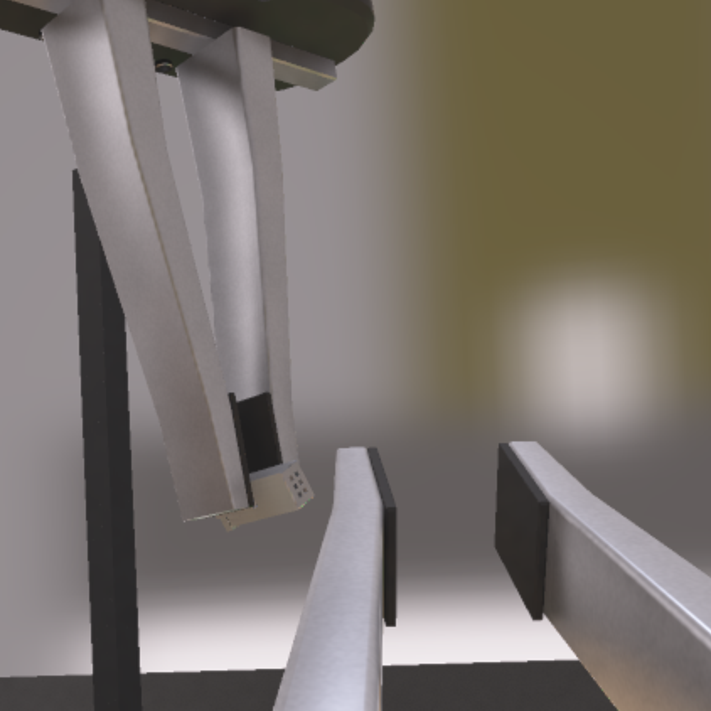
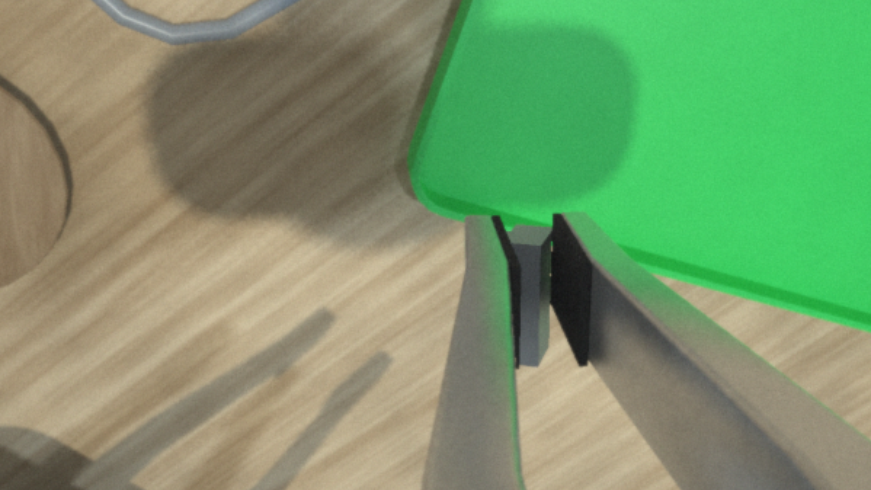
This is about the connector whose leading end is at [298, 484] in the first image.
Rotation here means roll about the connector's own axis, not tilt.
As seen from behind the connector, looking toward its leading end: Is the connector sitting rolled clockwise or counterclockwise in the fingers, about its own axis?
clockwise
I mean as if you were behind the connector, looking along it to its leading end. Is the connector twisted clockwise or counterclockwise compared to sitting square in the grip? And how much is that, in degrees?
clockwise, 23°
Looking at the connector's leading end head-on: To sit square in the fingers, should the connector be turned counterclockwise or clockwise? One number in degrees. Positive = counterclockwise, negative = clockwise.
-23
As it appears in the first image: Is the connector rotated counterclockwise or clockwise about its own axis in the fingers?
counterclockwise
